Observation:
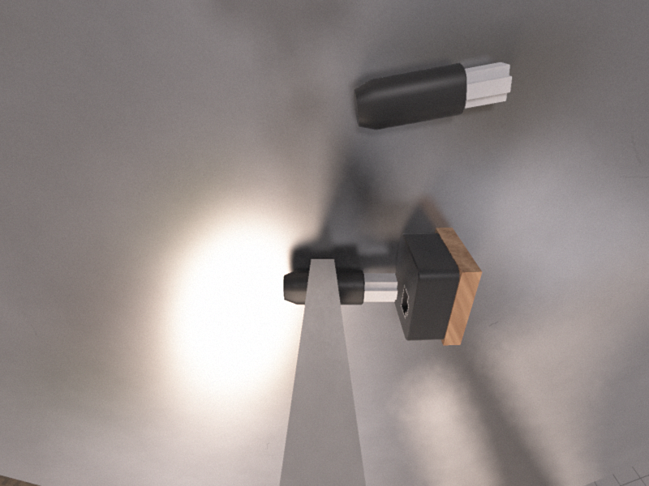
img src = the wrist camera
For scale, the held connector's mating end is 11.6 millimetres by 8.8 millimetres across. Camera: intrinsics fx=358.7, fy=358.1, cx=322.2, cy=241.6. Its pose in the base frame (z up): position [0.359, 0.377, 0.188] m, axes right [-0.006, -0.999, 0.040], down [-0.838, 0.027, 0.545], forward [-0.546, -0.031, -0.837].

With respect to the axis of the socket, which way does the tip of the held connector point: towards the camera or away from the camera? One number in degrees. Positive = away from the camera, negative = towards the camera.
-1.5
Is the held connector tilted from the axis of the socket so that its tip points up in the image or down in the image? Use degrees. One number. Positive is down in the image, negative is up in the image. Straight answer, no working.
+1.8
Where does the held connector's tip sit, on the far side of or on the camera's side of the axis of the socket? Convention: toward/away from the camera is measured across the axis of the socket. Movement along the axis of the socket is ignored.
Far side
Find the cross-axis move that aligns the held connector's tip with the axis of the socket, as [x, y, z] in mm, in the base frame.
[-0.3, 0.0, 9.2]
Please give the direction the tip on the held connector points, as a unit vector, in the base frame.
[-0.01, -1.00, 0.04]
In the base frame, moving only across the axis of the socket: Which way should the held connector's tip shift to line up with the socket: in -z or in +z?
+z
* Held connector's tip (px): (395, 287)
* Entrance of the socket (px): (404, 301)
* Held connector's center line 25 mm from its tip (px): (341, 287)
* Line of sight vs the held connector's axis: 78.7°
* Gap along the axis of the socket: 2.4 mm
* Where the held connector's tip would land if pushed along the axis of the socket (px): (400, 287)
